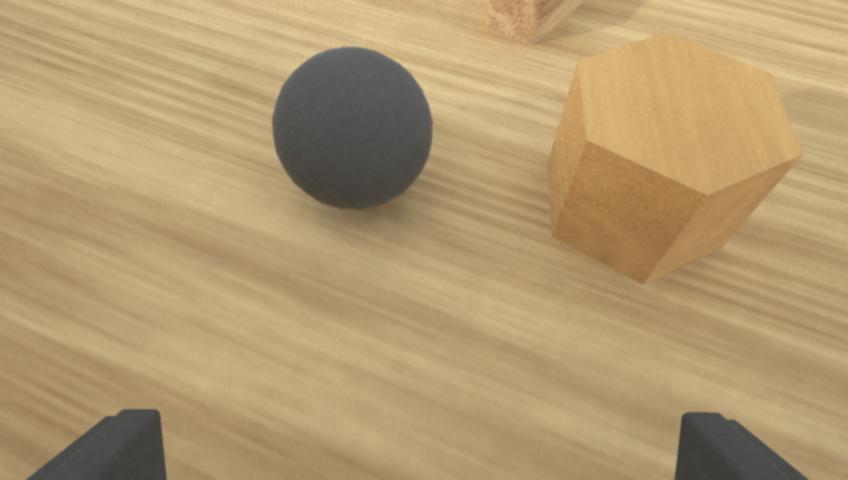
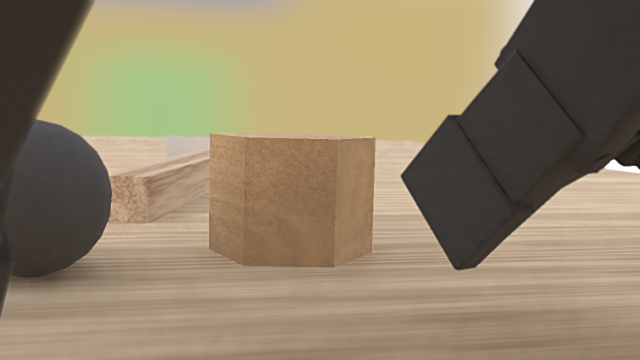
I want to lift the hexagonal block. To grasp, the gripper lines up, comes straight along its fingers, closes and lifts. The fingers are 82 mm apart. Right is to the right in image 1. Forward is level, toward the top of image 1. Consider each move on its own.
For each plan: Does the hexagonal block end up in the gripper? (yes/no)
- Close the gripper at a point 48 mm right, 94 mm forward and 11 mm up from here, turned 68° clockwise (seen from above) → no
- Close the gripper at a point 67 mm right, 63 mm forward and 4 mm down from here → yes
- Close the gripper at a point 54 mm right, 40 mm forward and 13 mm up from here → no
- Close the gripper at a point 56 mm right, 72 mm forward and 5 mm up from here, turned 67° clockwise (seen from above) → yes
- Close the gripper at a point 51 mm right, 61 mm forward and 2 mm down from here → yes
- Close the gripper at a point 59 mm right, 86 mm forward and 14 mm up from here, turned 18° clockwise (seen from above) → yes
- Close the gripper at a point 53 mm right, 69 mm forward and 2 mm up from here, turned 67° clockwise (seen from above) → yes
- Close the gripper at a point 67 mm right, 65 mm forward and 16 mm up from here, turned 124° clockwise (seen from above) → yes
